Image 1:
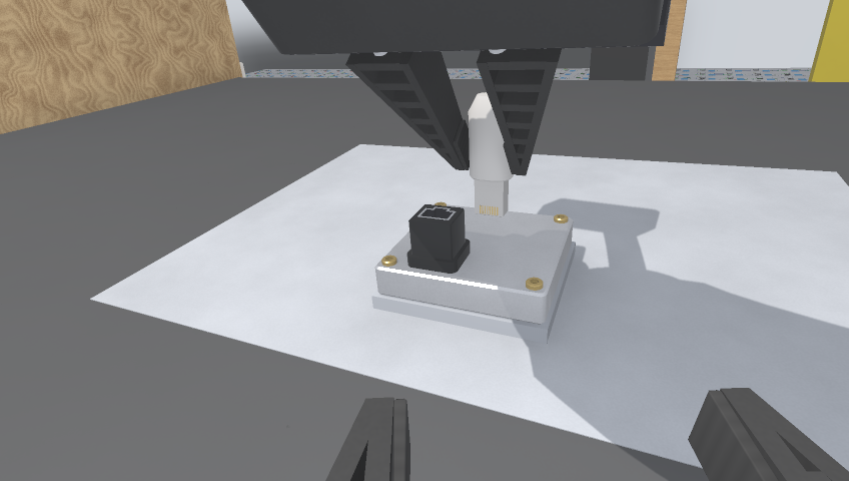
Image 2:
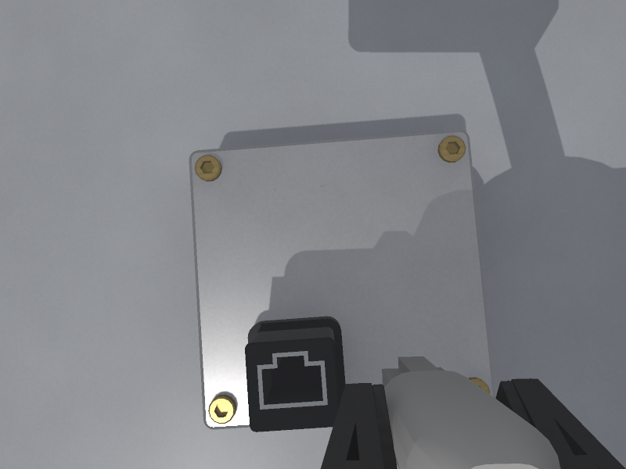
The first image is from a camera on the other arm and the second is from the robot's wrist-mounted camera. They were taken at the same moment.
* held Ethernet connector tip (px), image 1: (491, 212)
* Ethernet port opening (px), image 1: (436, 214)
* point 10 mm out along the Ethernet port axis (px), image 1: (435, 191)
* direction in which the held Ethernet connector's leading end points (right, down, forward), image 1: [0.07, 0.90, 0.43]
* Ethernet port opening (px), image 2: (292, 384)
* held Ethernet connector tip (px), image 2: (411, 384)
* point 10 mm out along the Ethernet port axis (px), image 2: (288, 399)
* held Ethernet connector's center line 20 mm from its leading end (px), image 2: (437, 417)
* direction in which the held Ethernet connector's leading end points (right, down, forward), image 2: [0.02, 0.08, 1.00]
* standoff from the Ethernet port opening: 3.7 mm
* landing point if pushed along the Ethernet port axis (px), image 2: (408, 380)
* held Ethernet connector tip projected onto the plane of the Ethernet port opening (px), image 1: (491, 220)

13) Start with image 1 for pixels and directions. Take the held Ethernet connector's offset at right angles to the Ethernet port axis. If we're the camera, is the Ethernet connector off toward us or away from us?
toward us

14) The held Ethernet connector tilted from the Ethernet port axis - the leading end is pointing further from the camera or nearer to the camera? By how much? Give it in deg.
1° nearer

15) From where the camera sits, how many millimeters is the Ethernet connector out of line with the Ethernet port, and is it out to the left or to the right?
22.3 mm, to the right

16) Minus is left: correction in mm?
-22.3 mm

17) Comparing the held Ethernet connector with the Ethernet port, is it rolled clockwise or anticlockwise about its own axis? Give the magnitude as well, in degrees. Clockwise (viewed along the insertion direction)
2° clockwise

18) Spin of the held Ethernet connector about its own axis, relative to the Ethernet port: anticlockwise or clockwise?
clockwise

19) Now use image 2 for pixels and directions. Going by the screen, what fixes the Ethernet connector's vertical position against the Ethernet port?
Bring it lower
